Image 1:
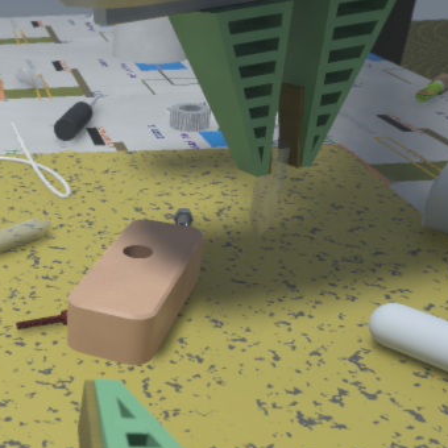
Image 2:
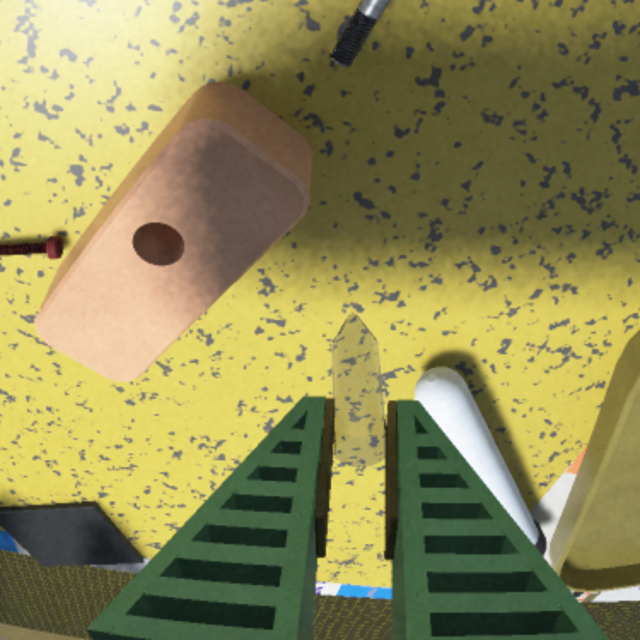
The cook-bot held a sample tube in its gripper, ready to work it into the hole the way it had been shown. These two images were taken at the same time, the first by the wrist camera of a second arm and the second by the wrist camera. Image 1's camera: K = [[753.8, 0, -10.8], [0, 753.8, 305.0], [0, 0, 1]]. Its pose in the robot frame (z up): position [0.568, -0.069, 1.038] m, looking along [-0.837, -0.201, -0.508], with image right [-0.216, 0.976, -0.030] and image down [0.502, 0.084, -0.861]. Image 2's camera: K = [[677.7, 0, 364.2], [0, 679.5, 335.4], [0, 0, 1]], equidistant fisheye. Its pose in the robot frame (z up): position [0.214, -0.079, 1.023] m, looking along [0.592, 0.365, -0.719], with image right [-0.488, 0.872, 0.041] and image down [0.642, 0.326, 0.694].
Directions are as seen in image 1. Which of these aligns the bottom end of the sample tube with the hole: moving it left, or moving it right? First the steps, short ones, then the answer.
Tip at (258, 235), hole at (137, 251)
Gap along the axis ≈ 7.2 mm
Pushed straight in, it lands at (255, 252)
Its miss has a component of 117.3 px right
Scale that way ≈ 2.73 px/mm
Offset = 117.3 / 2.73 = 43.0 mm
Final answer: left
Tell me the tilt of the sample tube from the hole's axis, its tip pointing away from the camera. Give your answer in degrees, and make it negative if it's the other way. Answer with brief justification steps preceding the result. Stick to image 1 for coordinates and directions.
Tip at (258, 235)
30 mm back along its center line: (273, 158)
If it were straight, that would be at (271, 157)
The difference has a component of 0.2 px closer to the camera
At about 0.96 px/mm, that's 0.2 / 0.96 = 0.2 mm
Its back end leans asin(0.2 / 30) = 0° that way
Final answer: 0
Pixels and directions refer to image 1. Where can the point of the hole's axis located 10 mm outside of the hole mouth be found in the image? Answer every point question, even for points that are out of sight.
(139, 227)
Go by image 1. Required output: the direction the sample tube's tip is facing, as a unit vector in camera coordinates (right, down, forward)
[0.01, 0.85, 0.52]
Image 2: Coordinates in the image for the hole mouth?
(158, 244)
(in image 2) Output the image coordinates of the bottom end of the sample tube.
(353, 317)
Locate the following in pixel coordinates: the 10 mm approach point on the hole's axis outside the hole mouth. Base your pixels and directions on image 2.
(149, 274)
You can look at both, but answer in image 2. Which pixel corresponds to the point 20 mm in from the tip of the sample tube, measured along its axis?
(357, 388)
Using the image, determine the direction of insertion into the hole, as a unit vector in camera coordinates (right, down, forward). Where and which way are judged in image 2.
[-0.04, -0.69, 0.72]
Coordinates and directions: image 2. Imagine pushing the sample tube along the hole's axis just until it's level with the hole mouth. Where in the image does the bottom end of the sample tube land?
(352, 295)
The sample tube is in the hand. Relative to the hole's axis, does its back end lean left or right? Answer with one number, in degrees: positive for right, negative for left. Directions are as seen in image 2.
1
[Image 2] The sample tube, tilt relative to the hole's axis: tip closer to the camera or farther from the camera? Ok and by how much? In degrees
1° closer
